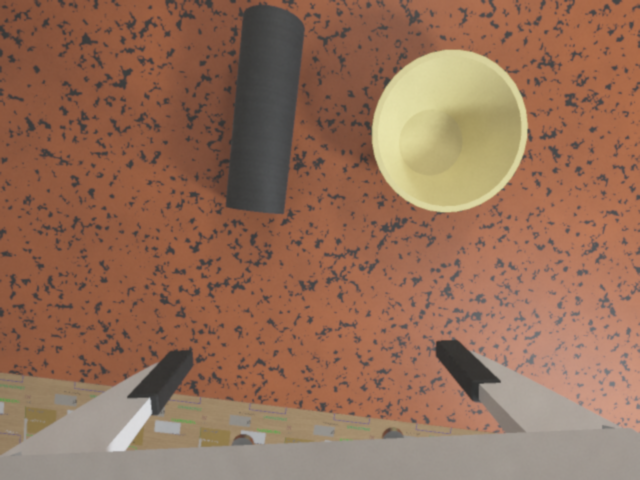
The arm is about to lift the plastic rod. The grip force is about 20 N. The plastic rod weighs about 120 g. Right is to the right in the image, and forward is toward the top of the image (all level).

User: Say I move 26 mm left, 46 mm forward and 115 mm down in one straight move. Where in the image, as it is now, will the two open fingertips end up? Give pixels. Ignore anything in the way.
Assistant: (211, 228) and (347, 224)

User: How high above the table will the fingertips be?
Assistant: -17 mm

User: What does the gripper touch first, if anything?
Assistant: The table

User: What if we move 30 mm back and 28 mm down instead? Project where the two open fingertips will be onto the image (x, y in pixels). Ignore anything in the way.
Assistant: (215, 386) and (412, 378)

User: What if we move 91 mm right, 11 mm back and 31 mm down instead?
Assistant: (386, 346) and (577, 339)

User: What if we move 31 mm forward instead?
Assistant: (190, 287) and (438, 279)

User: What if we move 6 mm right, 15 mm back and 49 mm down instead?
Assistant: (236, 340) and (412, 333)
